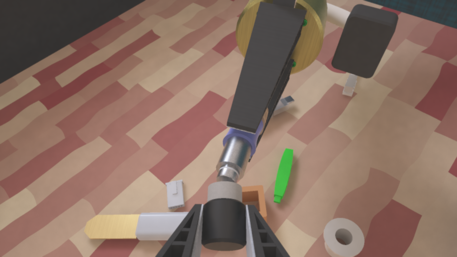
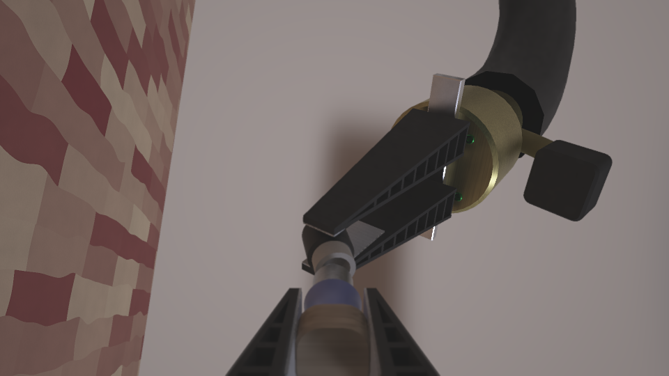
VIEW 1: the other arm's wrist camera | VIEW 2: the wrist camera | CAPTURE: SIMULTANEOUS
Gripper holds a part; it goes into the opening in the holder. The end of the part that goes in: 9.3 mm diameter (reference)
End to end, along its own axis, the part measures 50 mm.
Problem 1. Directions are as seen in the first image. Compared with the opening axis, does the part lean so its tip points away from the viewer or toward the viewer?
Toward
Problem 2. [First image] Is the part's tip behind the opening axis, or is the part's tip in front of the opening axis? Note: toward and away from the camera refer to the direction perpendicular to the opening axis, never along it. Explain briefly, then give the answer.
The first image: tip at (225, 182), opening at (225, 188)
The second image: tip at (332, 275), opening at (335, 269)
Let g be the gap along the axis, d the offset away from the first image's camera, and s the offset to the right in the first image
s ≈ 0.3 mm
In the first image it looks 2.6 mm out along the axis: 0.93 g - 0.38 d = 2.6
In the second image it looks -1.6 mm across the axis (right is positive): -0.95 d + 0.3 s = -1.6
Solving: g = 3.5 mm, d = 1.8 mm
Final answer: Behind
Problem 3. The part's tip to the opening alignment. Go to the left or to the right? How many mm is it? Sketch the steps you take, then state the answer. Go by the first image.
Tip at (225, 182), opening at (225, 188)
Gap along the axis ≈ 3.5 mm
Pushed straight in, it lands at (225, 189)
Its miss has a component of 0.7 px to the right
Scale that way ≈ 2.32 px/mm
Offset = 0.7 / 2.32 = 0.3 mm
Final answer: 0.3 mm left
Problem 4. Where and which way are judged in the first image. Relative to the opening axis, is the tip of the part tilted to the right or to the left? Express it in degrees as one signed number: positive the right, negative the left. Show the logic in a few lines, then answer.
Tip at (225, 182)
30 mm back along its center line: (242, 135)
If it were straight, that would be at (226, 125)
The difference has a component of 16.5 px to the right
At about 1.99 px/mm, that's 16.5 / 1.99 = 8.3 mm
Its back end leans asin(8.3 / 30) = 16° that way, so its tip points to the left
Final answer: -16
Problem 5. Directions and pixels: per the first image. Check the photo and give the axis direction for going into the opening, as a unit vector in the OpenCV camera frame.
[-0.01, 0.83, -0.55]
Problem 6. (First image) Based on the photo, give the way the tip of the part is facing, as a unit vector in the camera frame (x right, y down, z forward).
[-0.29, 0.66, -0.69]
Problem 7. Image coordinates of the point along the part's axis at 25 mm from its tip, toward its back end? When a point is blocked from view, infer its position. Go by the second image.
(332, 309)
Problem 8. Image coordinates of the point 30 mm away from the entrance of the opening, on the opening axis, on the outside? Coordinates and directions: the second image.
(356, 333)
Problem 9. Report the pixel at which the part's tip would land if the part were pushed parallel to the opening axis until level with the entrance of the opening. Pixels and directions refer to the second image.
(330, 269)
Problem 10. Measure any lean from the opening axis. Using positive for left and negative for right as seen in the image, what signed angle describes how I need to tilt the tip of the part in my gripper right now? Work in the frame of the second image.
7°
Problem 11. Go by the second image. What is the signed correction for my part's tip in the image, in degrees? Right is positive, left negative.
-7°
